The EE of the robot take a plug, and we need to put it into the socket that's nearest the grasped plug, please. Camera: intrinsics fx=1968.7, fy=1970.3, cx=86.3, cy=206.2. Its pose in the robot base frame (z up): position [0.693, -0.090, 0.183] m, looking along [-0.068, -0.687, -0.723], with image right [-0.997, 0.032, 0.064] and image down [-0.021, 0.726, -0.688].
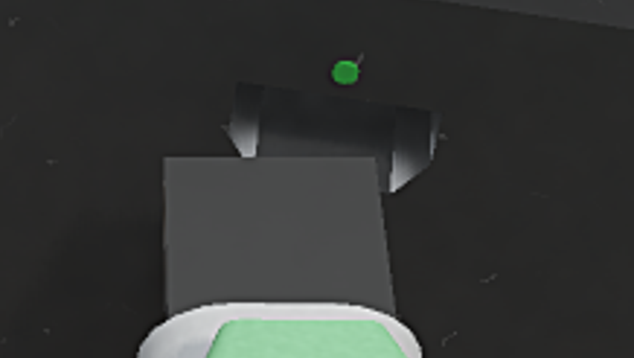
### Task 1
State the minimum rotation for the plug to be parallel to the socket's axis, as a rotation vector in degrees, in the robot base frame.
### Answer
[-1, 0, -8]

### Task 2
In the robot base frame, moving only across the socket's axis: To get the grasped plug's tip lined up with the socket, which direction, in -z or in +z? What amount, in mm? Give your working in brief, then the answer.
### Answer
Move right ≈ 4.6 mm, along [-0.98, 0.18, 0.06]
Move away from the camera ≈ 0.3 mm, along [-0.06, 0.01, -1.00]
z: 4.6 × 0.06 + 0.3 × -1.0 = 0.0 mm
Answer: 0.0 mm

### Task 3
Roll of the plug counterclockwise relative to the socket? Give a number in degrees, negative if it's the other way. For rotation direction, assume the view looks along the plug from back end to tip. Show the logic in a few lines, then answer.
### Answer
Across its tip, its midline runs from [162, 197] to [368, 198]
Matched to the socket, that would run from [163, 192] to [367, 203]
So it's rolled about 4° counterclockwise
Answer: +4

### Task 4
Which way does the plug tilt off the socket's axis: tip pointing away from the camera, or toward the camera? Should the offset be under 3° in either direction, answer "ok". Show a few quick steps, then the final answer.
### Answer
Tip at [265, 198]
10 mm back along its center line: [272, 293]
If it were straight, that would be at [253, 292]
The difference has a component of 0.3 px toward the camera
At about 8.92 px/mm, that's 0.3 / 8.92 = 0.0 mm
Its back end leans asin(0.0 / 10) = 0° that way
Answer: ok

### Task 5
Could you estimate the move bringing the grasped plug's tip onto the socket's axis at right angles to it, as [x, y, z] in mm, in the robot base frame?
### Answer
[-4.5, 0.8, -0.1]

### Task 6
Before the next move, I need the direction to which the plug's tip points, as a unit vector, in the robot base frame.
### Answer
[-0.04, -1.00, -0.01]

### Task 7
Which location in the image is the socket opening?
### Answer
[330, 140]

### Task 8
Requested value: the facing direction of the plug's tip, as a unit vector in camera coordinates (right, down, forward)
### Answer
[0.01, -0.72, 0.70]

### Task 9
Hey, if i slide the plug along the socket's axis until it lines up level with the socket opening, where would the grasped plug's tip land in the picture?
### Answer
[274, 131]

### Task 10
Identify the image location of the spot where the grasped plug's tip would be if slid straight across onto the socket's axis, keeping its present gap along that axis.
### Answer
[324, 207]
